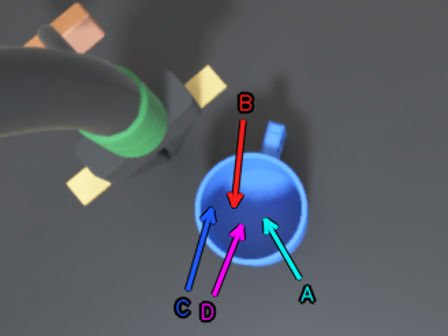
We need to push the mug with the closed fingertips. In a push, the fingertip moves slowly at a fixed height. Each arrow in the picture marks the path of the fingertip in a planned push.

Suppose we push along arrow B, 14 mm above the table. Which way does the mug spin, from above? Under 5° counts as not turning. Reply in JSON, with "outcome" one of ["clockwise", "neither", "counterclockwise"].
{"outcome": "counterclockwise"}
